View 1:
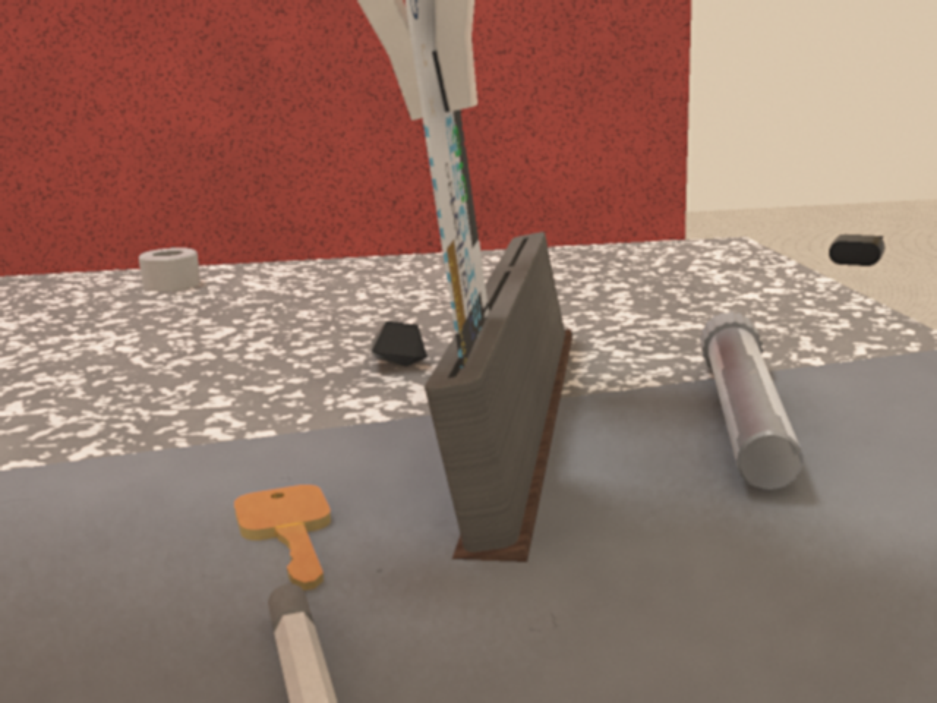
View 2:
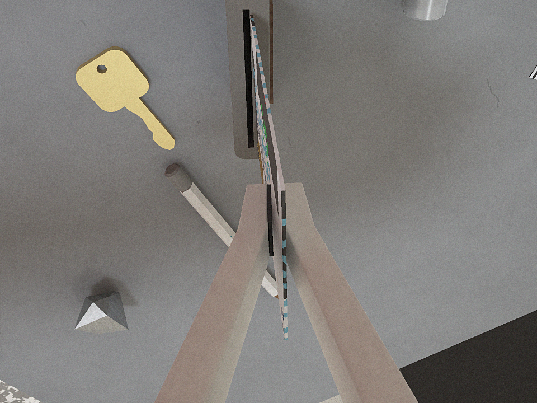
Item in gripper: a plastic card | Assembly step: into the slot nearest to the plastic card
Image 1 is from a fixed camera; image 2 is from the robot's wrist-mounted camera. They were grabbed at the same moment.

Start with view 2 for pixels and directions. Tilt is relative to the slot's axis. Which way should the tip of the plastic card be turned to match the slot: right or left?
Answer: Right
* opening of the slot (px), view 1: [469, 344]
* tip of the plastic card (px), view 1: [475, 337]
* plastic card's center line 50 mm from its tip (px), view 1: [448, 147]
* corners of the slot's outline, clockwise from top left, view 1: [479, 318], [487, 317], [456, 376], [447, 378]
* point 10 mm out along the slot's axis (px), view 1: [460, 309]
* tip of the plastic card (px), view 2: [255, 87]
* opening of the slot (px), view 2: [248, 85]
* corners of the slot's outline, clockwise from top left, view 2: [242, 9], [249, 9], [254, 147], [248, 147]
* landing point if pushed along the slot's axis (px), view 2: [255, 85]
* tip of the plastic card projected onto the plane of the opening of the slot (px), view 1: [477, 343]
